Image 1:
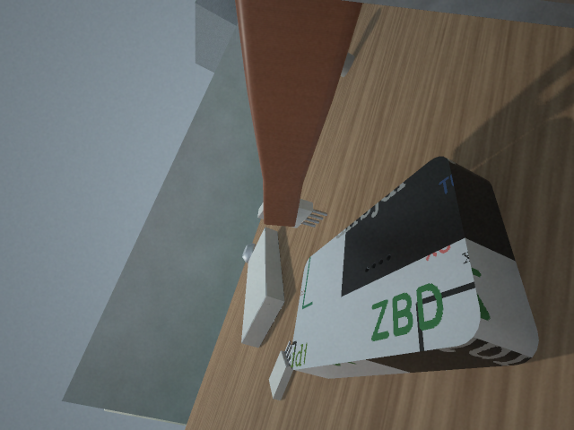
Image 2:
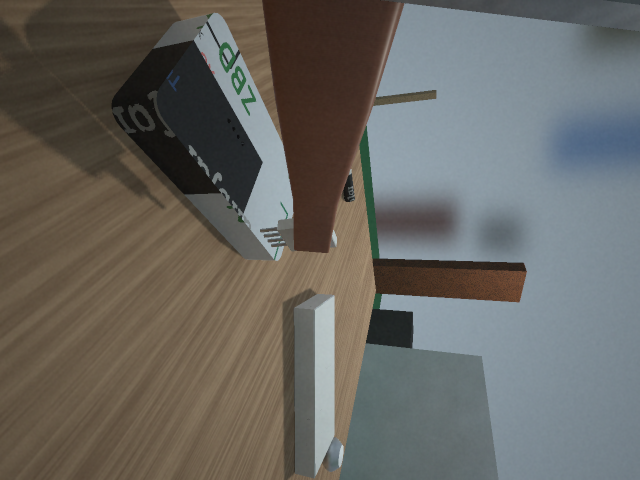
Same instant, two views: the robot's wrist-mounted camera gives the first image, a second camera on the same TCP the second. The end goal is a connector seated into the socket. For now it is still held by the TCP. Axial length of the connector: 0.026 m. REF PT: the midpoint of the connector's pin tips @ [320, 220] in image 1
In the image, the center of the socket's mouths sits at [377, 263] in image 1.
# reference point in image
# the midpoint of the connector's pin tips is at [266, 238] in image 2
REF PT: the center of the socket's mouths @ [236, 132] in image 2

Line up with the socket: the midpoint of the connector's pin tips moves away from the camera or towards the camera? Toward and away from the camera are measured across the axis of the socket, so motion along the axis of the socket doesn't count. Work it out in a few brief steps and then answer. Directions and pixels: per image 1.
Image 1: leading end at [320, 220], socket at [377, 263]
Image 2: leading end at [266, 238], socket at [236, 132]
Let g be the gap along the axis, d the offset away from image 1's camera, and s the offset downward in image 1
s ≈ -6.9 mm
In image 1 it looks 28.0 mm out along the axis: 0.84 g + 0.54 d + 0.02 s = 28.0
In image 2 it looks 39.0 mm across the axis (down is positive): 1.0 d - 0.02 s = 39.0
Solving: g = 8.5 mm, d = 38.9 mm
Answer: towards

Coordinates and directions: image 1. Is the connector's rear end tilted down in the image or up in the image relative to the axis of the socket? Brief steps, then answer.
Leading end at [320, 220]
10 mm back along its center line: [299, 214]
If it were straight, that would be at [300, 211]
The difference has a component of 2.5 px down in the image
At about 2.36 px/mm, that's 2.5 / 2.36 = 1.1 mm
Its rear end leans asin(1.1 / 10) = 6° that way, so its leading end points up in the image
Answer: down

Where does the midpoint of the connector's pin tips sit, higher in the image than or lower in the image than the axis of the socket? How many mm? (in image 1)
higher, 6.9 mm

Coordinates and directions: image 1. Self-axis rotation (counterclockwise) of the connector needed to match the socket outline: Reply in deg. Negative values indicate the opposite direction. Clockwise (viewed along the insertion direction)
0

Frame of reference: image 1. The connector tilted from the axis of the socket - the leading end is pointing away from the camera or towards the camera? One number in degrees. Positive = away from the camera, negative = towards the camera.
4

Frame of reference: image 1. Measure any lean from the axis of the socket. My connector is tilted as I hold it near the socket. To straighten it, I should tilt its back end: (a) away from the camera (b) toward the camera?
a

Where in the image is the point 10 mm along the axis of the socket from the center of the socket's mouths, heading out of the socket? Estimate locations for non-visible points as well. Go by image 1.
[349, 253]

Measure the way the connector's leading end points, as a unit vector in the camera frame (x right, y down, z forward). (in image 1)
[0.91, 0.26, 0.32]

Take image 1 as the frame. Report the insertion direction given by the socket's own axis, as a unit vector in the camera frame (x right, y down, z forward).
[0.90, 0.36, 0.25]

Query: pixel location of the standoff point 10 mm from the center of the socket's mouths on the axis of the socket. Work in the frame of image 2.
[260, 130]

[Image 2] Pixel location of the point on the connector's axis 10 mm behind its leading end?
[290, 235]

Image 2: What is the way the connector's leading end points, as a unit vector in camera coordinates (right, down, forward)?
[-0.97, 0.10, 0.24]

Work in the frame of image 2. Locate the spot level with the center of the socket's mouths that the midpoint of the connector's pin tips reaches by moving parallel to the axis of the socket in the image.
[246, 238]

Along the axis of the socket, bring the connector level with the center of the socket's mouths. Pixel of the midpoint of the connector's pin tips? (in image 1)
[337, 227]

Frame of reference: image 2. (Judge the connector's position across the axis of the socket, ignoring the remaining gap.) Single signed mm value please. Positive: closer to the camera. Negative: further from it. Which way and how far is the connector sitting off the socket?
-0.9

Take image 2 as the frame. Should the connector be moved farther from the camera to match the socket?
No
